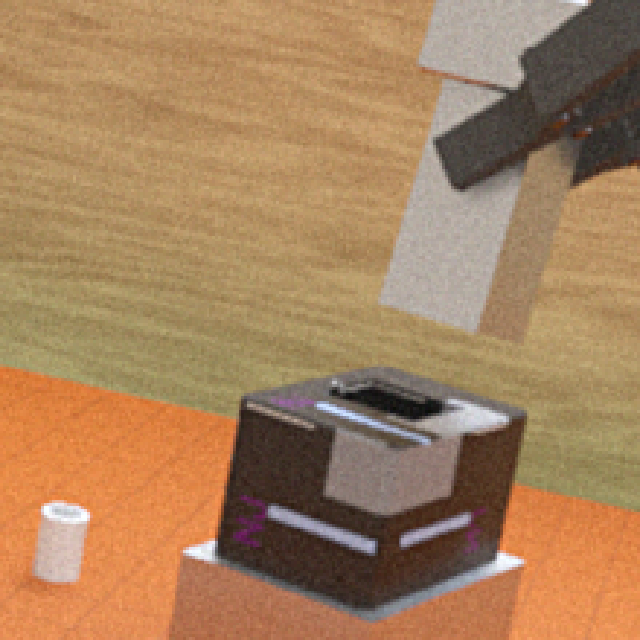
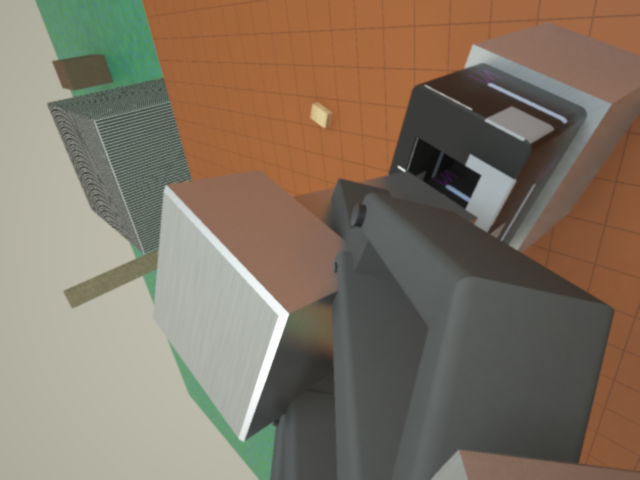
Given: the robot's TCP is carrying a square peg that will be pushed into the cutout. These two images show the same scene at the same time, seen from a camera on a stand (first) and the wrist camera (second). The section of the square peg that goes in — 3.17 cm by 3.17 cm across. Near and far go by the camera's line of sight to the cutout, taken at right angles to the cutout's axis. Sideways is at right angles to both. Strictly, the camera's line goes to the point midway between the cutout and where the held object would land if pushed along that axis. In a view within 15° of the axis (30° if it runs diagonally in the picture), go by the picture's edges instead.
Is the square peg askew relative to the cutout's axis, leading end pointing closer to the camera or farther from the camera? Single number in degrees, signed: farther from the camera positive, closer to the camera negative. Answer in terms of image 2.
+11

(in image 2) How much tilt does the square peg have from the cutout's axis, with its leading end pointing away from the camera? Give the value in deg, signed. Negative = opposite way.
+11

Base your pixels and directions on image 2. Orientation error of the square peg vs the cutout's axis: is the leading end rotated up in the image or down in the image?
down

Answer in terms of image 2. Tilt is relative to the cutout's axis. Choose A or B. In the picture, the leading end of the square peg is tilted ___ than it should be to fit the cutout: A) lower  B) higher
A

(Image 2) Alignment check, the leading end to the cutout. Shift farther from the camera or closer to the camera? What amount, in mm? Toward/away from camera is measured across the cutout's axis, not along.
7.2 mm farther

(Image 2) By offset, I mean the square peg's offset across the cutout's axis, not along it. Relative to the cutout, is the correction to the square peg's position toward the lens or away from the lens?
Away from the lens

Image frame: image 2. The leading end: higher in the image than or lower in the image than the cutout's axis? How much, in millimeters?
11.6 mm lower

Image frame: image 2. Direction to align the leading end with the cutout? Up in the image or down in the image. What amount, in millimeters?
11.6 mm up
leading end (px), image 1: (450, 324)
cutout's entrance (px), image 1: (392, 399)
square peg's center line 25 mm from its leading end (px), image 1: (476, 240)
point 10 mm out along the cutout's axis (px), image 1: (398, 366)
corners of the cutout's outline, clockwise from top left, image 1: (315, 391), (373, 378), (466, 408), (412, 423)
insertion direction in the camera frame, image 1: [-0.19, 0.96, 0.22]
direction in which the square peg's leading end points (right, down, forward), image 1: [-0.29, 0.96, 0.02]
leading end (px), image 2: (422, 228)
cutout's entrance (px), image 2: (434, 187)
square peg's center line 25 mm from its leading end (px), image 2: (382, 244)
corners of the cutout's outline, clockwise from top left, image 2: (416, 136), (481, 175), (452, 236), (397, 196)
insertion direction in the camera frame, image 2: [0.75, -0.41, 0.53]
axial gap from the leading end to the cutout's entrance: 26.3 mm
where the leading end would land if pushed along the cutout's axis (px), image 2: (461, 203)
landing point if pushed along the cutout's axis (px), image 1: (433, 413)

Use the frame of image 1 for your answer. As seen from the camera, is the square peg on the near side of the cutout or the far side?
near

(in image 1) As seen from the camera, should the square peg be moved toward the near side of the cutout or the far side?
far

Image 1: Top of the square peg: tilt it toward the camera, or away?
Toward

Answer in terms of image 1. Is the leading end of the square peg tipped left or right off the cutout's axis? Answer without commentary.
left
